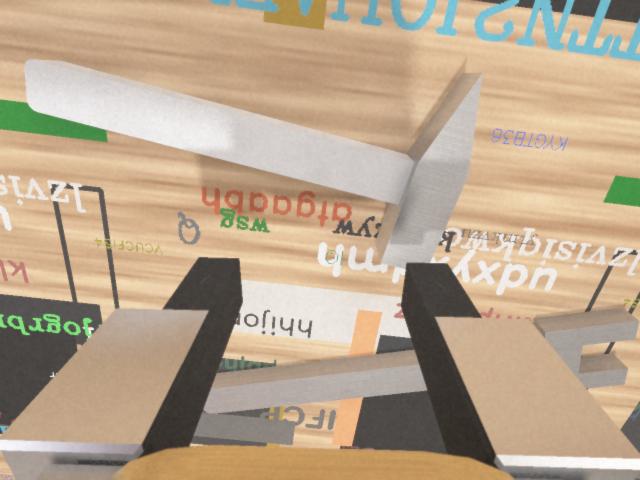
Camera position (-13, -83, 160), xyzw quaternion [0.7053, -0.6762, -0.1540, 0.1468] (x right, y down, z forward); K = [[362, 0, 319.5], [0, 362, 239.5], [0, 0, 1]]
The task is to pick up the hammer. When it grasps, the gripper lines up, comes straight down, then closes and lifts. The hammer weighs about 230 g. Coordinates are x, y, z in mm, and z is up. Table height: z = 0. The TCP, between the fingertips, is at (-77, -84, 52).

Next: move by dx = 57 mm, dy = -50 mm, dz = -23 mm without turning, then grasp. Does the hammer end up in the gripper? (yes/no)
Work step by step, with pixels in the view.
Open fingertips: (395, 103) and (560, 107)
Their height above the table: 30 mm
Way in: clear.
Between the pads: nothing. They close 9 mm short of it.
Answer: no
